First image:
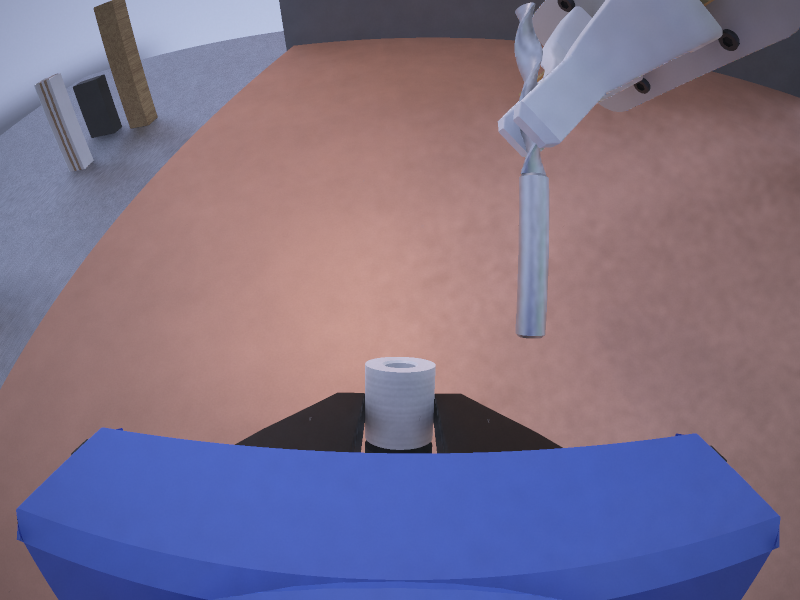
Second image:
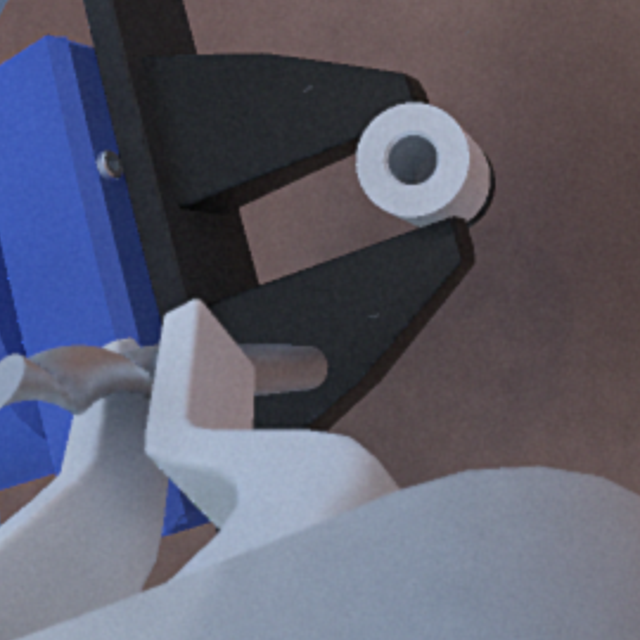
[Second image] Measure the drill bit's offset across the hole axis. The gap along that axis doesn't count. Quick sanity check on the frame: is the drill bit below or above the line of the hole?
Below
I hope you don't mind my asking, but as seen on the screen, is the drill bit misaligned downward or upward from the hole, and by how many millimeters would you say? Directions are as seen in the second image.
Downward, 31 mm
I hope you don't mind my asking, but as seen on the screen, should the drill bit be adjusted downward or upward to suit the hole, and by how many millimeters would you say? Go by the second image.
Upward, 31 mm
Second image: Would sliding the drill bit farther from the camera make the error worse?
Yes
